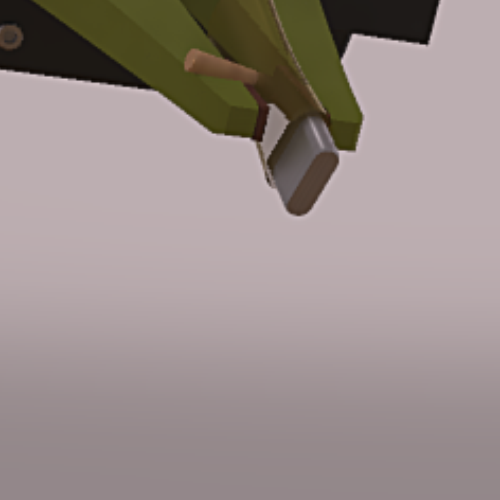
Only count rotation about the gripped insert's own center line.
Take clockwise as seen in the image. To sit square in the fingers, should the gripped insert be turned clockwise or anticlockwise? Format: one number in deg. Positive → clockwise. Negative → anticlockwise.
-12
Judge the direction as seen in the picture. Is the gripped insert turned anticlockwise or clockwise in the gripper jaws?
Clockwise
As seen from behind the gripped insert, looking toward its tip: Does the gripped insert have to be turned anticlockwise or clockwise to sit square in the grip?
Clockwise
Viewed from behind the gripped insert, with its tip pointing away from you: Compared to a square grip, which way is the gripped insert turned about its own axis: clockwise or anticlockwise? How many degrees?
12 deg anticlockwise
